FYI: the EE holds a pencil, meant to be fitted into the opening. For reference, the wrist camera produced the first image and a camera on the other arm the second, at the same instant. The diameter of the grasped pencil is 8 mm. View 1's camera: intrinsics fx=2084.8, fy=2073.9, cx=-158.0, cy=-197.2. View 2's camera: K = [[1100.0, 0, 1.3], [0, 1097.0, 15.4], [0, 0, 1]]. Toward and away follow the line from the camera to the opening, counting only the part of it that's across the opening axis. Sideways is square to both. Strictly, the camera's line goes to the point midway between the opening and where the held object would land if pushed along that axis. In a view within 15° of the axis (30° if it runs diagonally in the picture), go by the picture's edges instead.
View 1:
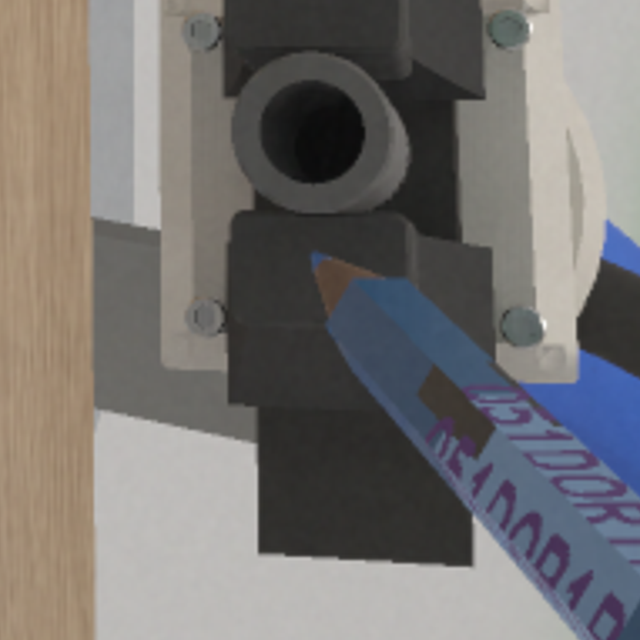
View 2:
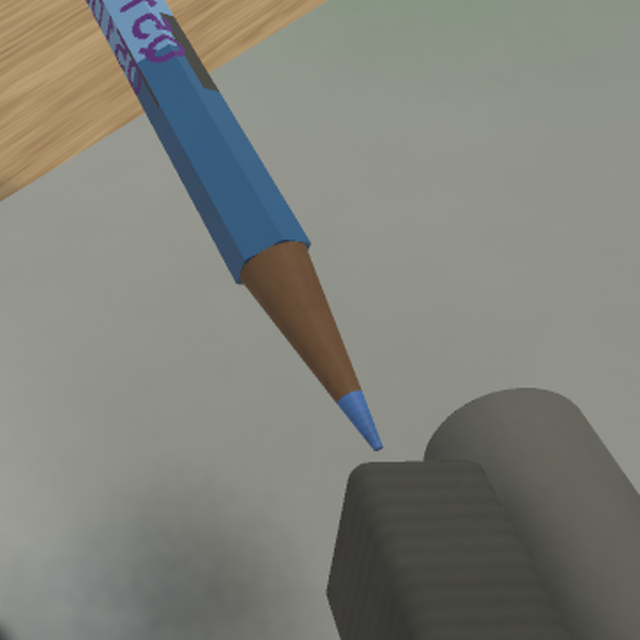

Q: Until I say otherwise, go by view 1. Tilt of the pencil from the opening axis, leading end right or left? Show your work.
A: Leading end at (315, 256)
50 mm back along its center line: (528, 482)
If it were straight, that would be at (257, 268)
The difference has a component of 258.3 px right
At about 17.15 px/mm, that's 258.3 / 17.15 = 15.1 mm
Its rear end leans asin(15.1 / 50) = 18° that way, so its leading end points left
=> Left
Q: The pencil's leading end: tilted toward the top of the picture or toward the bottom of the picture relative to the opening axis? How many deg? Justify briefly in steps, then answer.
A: Leading end at (315, 256)
50 mm back along its center line: (528, 482)
If it were straight, that would be at (257, 268)
The difference has a component of 214.2 px toward the bottom of the picture
At about 17.12 px/mm, that's 214.2 / 17.12 = 12.5 mm
Its rear end leans asin(12.5 / 50) = 14° that way, so its leading end points toward the top of the picture
=> 14° up
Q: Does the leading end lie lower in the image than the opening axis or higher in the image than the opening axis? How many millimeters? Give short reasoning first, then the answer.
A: Leading end at (315, 256), opening at (311, 131)
Gap along the axis ≈ 0.3 mm
Pushed straight in, it lands at (315, 256)
Its miss has a component of 125.1 px toward the bottom of the picture
Scale that way ≈ 12.06 px/mm
Offset = 125.1 / 12.06 = 10.4 mm
=> 10.4 mm lower
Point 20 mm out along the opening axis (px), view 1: (292, 120)
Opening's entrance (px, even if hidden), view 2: (502, 445)
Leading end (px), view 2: (378, 449)
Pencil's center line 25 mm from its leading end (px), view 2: (242, 209)
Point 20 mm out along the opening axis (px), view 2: (408, 286)
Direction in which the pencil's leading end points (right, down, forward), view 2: [0.30, 0.67, -0.68]
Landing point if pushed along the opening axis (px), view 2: (379, 451)
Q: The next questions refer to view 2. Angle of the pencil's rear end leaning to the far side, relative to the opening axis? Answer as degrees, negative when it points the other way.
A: -23
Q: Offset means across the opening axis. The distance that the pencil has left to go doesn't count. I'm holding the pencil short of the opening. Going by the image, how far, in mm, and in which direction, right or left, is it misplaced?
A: 9.1 mm, left
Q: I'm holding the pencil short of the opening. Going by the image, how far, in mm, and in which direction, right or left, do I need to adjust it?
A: 9.1 mm, right
